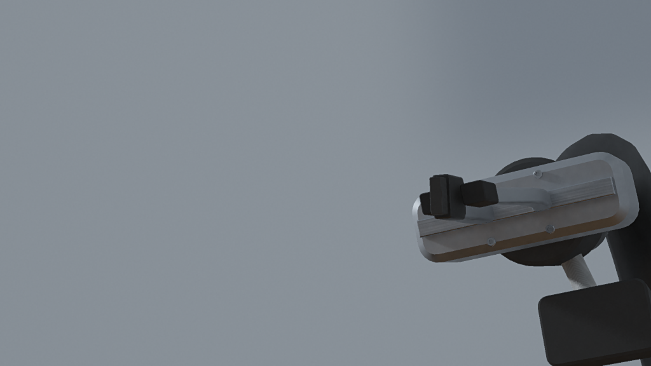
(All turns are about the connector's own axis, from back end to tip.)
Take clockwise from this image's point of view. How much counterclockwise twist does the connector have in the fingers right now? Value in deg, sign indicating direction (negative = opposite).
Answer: -8.9
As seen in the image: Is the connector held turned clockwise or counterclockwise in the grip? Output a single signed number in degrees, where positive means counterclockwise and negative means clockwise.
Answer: -8.9
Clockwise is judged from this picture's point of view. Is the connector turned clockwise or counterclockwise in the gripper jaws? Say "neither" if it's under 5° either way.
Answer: Clockwise
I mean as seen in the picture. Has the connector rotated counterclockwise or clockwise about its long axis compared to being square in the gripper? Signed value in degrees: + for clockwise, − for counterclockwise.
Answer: 8.9
